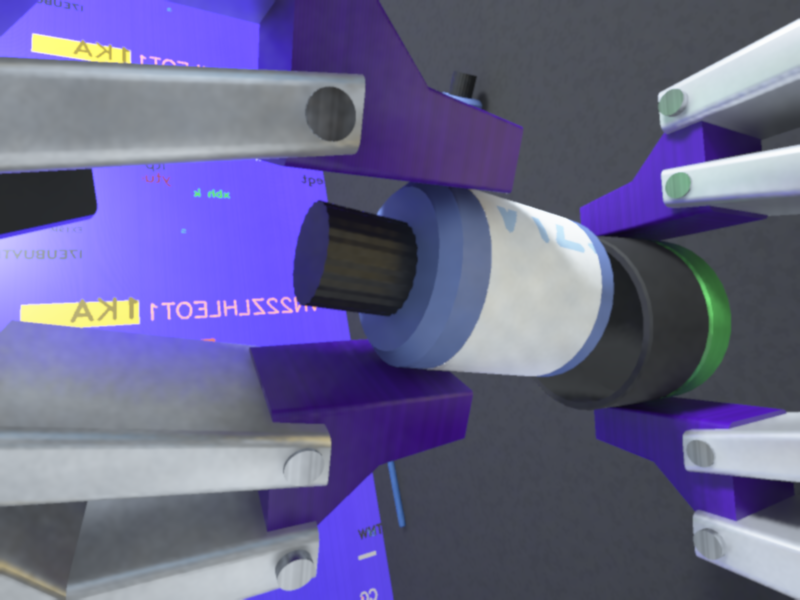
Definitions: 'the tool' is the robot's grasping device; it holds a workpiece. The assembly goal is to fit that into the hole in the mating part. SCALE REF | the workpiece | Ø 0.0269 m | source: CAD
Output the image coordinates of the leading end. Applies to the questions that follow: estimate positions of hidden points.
[551, 298]

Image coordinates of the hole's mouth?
[570, 322]

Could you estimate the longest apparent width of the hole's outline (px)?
160 px

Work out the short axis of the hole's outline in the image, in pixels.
125 px

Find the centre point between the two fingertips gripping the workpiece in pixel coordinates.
[450, 278]

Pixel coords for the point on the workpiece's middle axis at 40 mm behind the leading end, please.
[335, 258]

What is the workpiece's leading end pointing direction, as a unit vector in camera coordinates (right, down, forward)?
[0.86, 0.13, 0.49]

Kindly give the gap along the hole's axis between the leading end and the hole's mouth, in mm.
15.6 mm

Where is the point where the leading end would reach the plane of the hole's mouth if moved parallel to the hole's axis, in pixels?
[612, 297]

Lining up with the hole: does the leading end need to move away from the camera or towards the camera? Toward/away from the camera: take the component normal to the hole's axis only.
away

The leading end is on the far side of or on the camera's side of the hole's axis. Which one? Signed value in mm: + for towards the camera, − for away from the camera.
10.5

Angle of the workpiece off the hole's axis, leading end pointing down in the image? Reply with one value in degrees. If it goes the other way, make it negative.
8

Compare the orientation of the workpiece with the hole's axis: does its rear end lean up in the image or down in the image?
up

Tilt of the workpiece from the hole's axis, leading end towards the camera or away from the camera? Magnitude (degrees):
away, 4 deg

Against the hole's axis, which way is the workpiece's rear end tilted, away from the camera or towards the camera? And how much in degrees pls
towards, 4 deg
